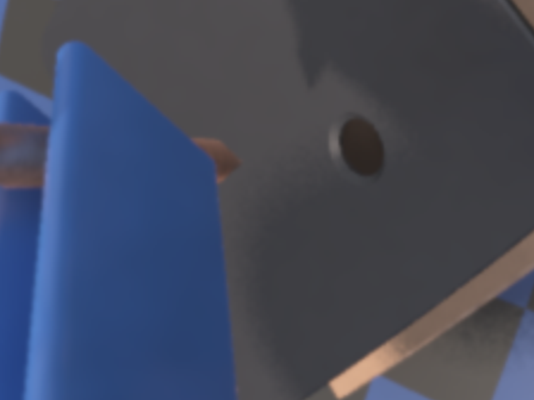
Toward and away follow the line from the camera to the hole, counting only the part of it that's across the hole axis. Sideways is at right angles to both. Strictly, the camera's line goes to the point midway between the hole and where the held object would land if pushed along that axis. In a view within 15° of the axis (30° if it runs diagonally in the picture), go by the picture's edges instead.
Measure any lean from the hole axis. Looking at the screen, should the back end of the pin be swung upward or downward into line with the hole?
downward

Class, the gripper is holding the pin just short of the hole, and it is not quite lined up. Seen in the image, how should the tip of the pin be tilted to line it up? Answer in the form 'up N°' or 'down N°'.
up 8°

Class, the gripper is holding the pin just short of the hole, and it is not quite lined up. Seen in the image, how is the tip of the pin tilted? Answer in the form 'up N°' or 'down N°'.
down 8°

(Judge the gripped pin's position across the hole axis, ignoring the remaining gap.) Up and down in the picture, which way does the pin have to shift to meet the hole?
Down

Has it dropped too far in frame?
No

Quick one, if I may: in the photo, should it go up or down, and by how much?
Down, 3.4 mm

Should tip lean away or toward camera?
toward

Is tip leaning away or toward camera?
away
